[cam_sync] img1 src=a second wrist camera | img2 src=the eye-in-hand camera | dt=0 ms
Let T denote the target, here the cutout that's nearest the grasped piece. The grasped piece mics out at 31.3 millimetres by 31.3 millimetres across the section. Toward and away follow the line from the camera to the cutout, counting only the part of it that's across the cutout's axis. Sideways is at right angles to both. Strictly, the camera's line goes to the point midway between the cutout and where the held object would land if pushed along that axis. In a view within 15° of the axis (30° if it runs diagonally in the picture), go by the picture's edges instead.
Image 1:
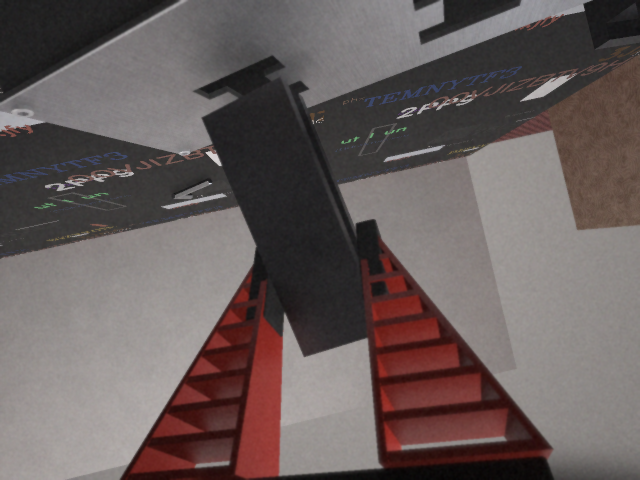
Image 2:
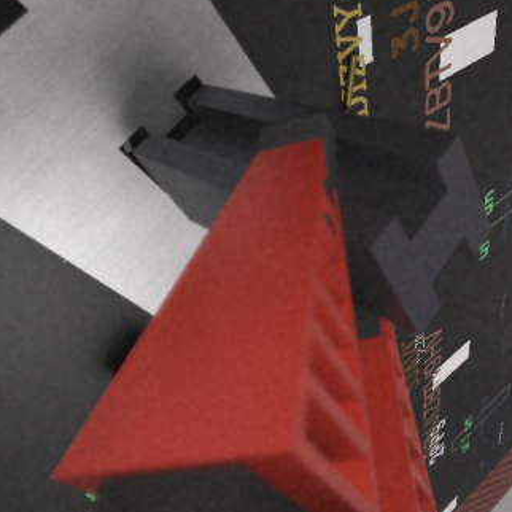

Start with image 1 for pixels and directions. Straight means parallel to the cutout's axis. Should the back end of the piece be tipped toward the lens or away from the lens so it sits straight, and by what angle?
Toward the lens, 6°
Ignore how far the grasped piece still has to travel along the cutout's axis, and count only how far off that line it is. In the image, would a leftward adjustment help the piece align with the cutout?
No
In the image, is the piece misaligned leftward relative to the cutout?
Yes
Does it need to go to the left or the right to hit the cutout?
right
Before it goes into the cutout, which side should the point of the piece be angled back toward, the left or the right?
It should be angled back toward the right.
